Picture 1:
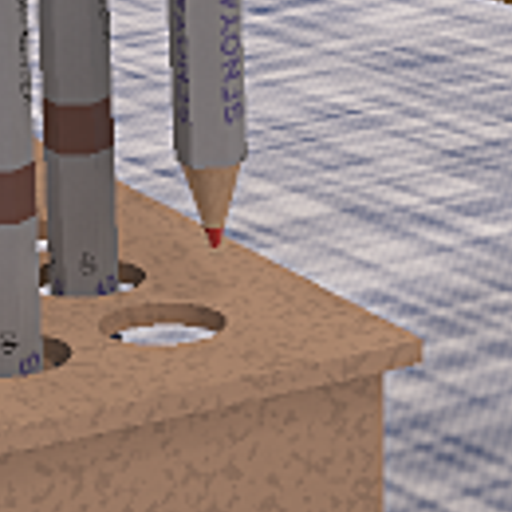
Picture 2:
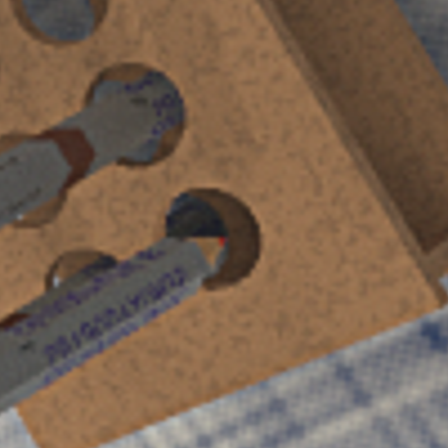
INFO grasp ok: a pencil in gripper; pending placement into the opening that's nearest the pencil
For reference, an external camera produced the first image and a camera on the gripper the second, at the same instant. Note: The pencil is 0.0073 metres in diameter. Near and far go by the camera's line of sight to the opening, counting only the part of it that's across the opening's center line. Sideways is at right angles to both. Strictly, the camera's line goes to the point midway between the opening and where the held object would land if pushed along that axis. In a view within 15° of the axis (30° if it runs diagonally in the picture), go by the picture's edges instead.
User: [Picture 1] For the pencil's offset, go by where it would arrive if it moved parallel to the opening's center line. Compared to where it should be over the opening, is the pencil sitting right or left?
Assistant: right
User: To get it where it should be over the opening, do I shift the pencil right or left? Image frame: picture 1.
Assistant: left
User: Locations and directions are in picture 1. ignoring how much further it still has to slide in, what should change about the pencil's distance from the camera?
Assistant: make it closer
